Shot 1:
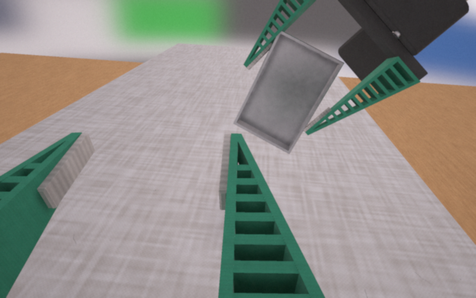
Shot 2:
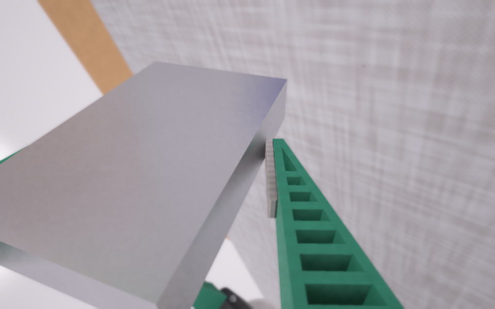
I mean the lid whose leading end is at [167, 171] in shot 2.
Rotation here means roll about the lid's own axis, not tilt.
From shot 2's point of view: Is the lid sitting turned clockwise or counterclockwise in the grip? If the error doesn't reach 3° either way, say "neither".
clockwise
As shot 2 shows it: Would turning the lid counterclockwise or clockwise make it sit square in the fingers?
counterclockwise
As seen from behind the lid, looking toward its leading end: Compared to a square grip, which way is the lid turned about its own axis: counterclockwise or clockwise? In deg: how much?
clockwise, 19°
